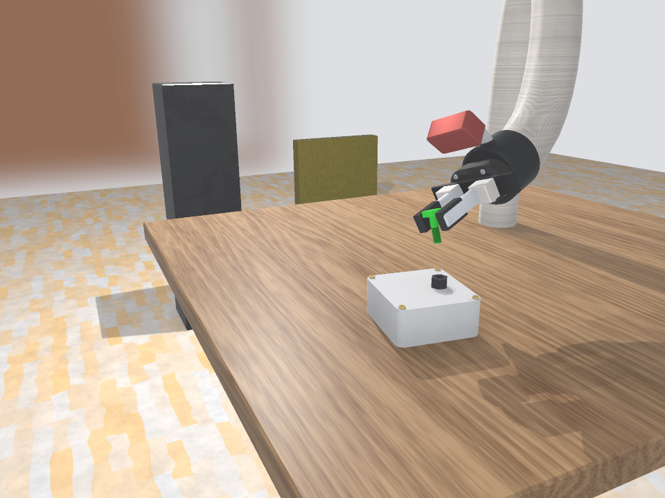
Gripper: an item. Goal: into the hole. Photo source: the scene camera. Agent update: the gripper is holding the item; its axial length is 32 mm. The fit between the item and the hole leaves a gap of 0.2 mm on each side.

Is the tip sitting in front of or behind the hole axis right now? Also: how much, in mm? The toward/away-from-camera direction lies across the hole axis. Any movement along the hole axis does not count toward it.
Can't tell exactly from this view: probably between 2.0 mm in front and 10.0 mm behind. A closer look or another angle would help.
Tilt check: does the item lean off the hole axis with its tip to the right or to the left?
right
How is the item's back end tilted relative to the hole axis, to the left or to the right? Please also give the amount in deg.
12.8° left
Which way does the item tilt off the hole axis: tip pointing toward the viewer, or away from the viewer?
toward
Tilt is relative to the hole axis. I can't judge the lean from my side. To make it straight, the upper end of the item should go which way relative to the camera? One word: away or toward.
toward
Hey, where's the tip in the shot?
(437, 242)
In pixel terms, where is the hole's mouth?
(439, 276)
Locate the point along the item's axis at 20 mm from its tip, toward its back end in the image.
(434, 222)
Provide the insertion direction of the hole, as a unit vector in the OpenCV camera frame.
[0.01, 0.95, 0.31]
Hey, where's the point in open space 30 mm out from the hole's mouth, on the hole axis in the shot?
(441, 247)
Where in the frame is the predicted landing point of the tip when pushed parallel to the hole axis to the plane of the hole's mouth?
(436, 275)
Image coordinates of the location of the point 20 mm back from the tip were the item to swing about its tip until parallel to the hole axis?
(438, 222)
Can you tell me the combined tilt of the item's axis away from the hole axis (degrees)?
16.6
